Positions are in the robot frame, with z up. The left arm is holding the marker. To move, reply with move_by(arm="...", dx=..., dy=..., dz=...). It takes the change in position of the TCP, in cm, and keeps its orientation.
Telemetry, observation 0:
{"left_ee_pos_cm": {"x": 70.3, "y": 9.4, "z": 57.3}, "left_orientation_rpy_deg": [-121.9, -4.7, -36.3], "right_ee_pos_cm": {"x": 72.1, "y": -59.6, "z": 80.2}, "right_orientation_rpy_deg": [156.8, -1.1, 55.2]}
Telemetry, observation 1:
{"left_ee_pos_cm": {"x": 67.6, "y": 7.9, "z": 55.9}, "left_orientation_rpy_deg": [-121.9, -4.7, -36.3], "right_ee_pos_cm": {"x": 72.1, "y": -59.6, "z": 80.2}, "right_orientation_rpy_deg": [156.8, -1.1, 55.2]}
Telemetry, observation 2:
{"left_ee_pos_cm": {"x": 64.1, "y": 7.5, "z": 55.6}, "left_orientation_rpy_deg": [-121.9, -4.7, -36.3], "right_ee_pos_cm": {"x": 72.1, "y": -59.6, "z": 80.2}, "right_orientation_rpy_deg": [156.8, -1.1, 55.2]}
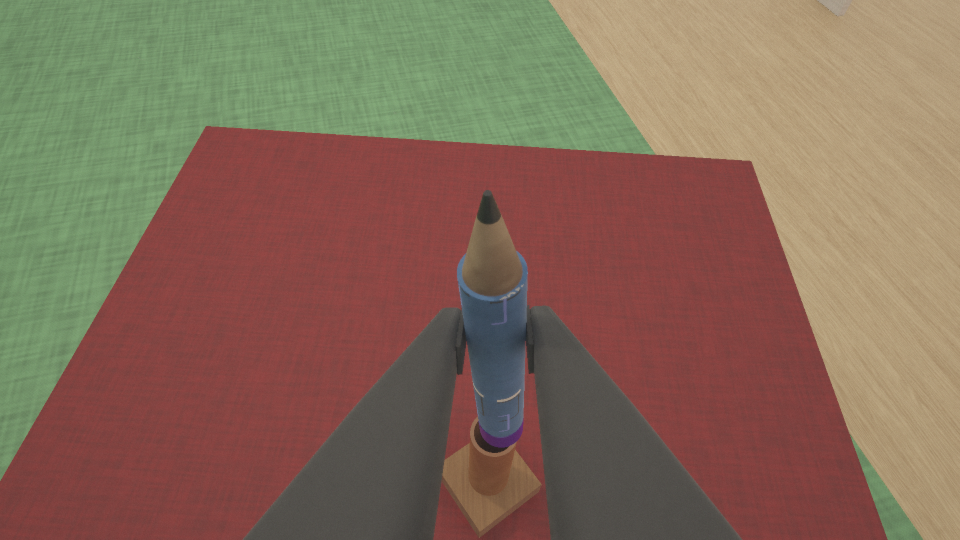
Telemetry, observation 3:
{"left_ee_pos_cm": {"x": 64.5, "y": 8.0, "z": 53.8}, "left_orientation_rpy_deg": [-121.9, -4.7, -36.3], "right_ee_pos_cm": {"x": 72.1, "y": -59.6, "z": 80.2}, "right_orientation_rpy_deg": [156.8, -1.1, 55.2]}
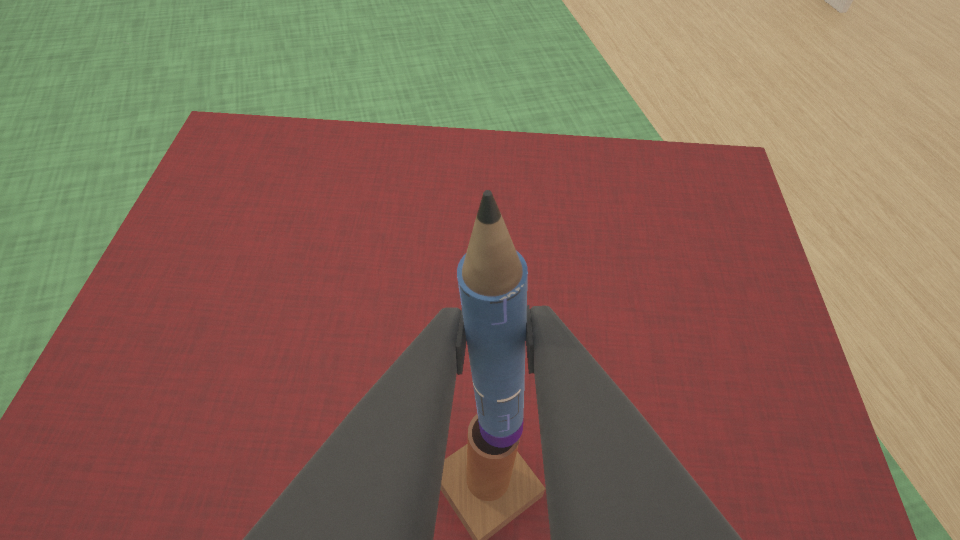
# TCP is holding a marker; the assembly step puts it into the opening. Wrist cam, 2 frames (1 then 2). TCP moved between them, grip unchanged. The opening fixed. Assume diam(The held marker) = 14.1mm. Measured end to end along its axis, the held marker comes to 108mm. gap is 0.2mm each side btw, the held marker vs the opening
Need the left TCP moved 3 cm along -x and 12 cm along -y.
move_by(arm="left", dx=-3.0, dy=-12.0, dz=0.0)

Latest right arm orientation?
[156.8, -1.1, 55.2]
